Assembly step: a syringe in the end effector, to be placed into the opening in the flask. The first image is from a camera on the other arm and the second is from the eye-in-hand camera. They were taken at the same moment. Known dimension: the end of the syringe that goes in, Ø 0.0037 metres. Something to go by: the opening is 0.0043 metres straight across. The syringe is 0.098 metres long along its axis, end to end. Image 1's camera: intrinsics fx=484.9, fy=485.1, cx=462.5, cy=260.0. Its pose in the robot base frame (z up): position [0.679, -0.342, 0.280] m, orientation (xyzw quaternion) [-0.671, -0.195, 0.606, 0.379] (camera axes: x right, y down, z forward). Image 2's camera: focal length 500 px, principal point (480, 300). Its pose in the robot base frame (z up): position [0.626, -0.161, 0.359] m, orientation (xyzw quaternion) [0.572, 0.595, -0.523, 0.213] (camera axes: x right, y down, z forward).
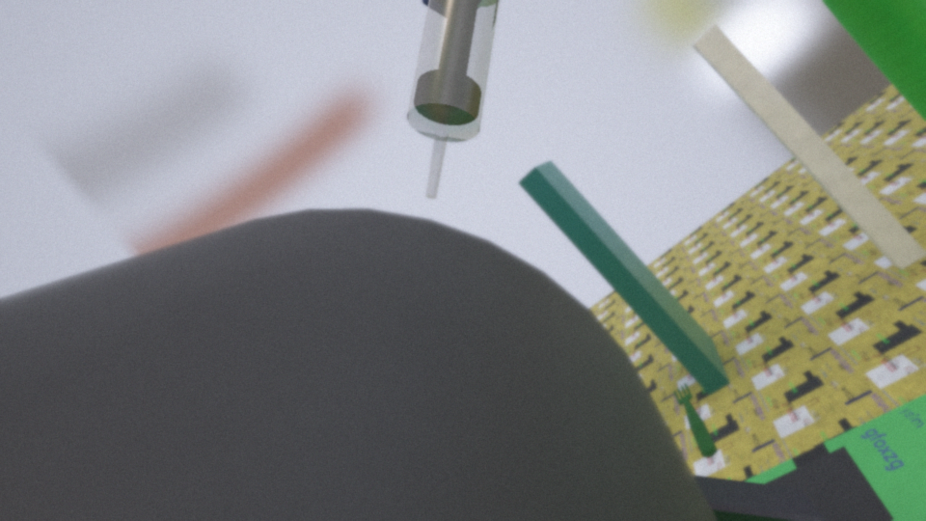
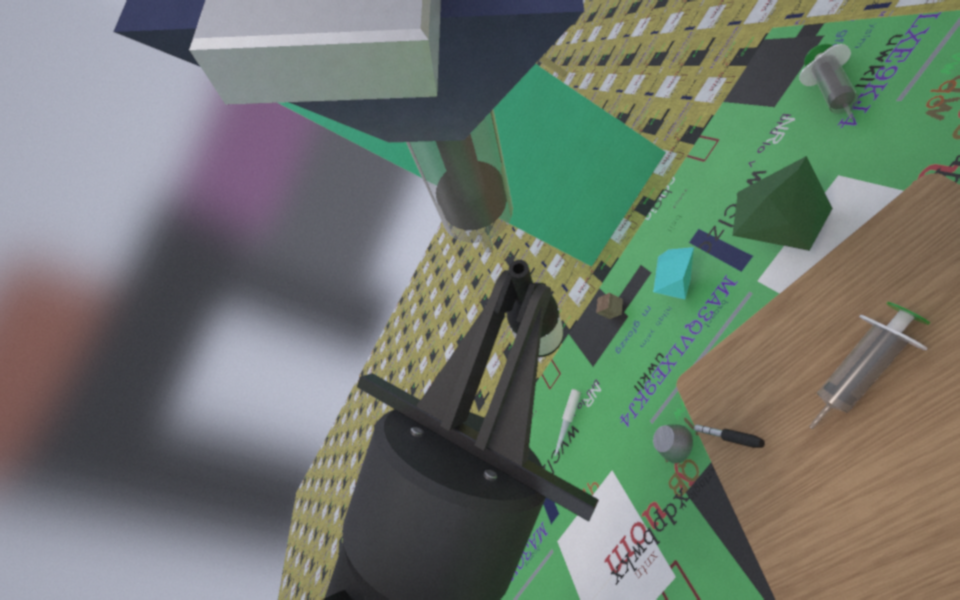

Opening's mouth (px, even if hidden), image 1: (451, 252)
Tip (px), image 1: (430, 196)
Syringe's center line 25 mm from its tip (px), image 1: (444, 115)
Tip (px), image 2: (488, 249)
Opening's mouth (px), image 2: (518, 268)
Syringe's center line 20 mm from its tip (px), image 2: (478, 216)
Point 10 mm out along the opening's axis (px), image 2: (514, 255)
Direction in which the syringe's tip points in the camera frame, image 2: [0.17, 0.40, 0.90]
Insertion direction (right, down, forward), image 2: [0.21, 0.40, 0.89]
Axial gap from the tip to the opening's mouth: 1.4 cm
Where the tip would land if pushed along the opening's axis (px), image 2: (496, 268)
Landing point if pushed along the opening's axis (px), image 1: (424, 246)
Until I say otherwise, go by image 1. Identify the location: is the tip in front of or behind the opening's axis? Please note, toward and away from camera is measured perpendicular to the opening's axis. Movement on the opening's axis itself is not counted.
In front
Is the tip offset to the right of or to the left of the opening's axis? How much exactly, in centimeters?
Left, 0.8 cm
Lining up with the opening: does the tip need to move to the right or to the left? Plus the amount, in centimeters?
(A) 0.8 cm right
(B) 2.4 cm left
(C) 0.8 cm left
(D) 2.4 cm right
A
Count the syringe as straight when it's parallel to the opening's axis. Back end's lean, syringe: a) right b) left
a
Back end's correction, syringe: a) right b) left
b
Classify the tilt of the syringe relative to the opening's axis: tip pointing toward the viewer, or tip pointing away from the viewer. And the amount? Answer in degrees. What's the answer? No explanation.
Toward, 1 degree
